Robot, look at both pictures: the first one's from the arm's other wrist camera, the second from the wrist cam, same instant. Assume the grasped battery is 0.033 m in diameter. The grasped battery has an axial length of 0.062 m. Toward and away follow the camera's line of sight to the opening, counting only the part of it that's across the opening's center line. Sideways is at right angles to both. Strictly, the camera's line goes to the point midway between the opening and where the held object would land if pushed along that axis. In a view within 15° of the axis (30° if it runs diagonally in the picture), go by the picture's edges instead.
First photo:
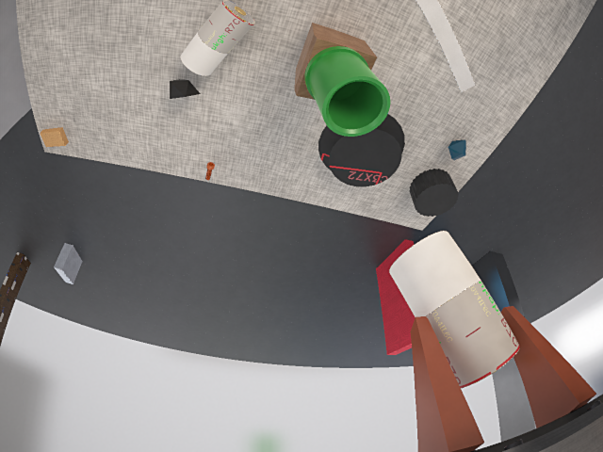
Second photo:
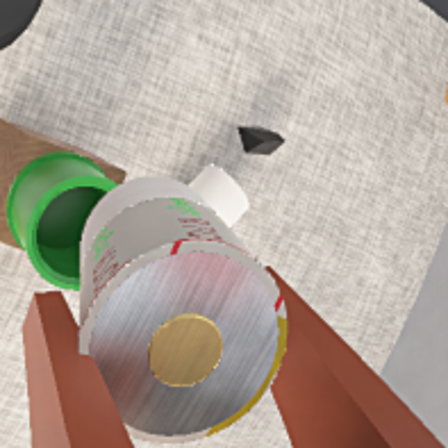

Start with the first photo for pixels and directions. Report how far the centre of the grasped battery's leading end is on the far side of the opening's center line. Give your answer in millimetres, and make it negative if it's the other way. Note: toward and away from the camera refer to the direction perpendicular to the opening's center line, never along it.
20.5

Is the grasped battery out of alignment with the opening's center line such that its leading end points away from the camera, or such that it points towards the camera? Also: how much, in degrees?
towards, 7°
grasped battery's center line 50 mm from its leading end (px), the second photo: (176, 323)
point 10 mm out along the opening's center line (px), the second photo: (89, 241)
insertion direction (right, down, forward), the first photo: [-0.16, -0.80, 0.57]
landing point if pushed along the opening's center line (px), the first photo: (362, 134)
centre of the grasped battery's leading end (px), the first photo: (419, 253)
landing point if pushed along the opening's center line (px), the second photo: (72, 178)
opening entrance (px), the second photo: (83, 234)

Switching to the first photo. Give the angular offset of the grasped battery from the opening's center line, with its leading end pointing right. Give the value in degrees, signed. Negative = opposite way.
-10

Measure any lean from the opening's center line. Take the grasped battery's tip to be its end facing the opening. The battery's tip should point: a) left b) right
b
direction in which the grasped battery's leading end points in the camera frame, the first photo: [-0.37, -0.76, 0.53]
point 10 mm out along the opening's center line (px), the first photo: (362, 117)
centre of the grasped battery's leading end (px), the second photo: (149, 246)
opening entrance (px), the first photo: (357, 108)
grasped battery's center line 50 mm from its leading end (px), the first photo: (475, 347)
